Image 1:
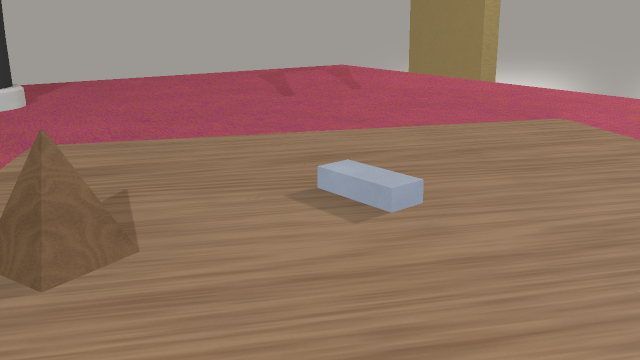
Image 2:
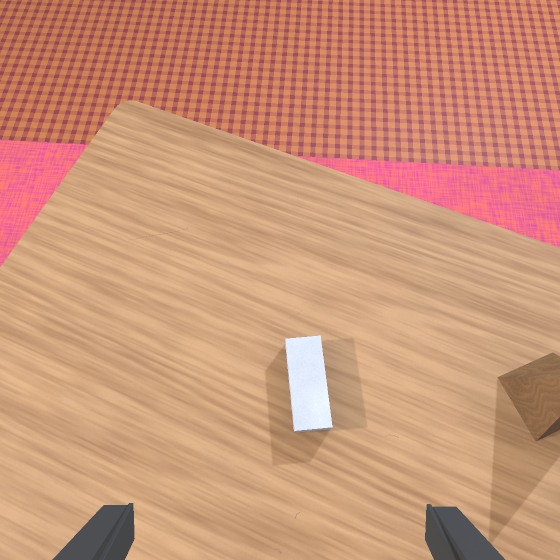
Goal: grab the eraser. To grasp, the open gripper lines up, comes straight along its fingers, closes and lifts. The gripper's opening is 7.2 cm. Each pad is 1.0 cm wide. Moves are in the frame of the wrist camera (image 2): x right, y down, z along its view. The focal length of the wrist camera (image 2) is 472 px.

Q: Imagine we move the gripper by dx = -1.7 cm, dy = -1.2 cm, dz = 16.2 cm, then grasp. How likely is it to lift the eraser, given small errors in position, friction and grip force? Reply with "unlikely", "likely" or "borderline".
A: unlikely
